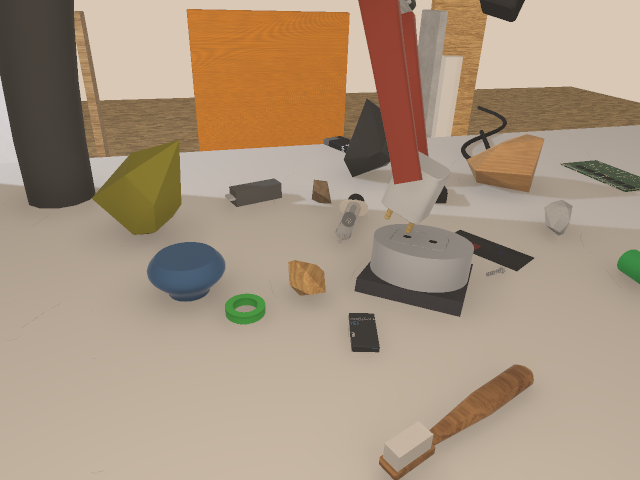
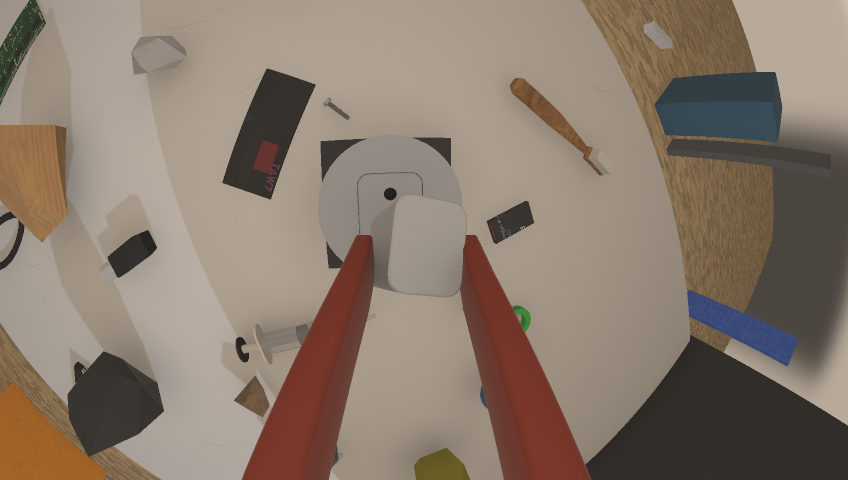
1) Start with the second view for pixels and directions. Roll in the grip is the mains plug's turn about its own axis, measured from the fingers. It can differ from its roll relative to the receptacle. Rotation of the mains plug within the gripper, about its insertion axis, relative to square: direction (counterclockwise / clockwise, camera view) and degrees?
clockwise, 6°

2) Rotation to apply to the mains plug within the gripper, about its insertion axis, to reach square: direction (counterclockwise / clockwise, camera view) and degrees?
counterclockwise, 6°

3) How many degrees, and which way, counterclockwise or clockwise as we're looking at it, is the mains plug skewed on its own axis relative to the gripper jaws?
6 degrees clockwise

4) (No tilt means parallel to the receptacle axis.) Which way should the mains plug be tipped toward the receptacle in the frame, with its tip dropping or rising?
rising

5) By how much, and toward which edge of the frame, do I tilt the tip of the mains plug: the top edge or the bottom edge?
18° toward the top edge

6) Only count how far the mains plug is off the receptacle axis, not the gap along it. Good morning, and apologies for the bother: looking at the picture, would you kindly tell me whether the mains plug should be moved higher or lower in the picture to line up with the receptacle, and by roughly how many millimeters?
Higher, by 18.8 mm

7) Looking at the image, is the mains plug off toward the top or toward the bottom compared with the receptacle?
It's off toward the bottom of the image.

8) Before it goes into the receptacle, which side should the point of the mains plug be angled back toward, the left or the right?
It should be angled back toward the right.

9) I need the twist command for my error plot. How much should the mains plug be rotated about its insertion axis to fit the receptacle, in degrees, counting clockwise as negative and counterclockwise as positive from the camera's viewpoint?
12°

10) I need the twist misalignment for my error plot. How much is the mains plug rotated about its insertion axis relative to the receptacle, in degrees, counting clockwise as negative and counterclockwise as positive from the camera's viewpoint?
-12°

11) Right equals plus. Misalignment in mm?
-2.2 mm

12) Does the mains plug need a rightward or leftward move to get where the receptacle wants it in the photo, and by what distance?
Rightward, 2.2 mm
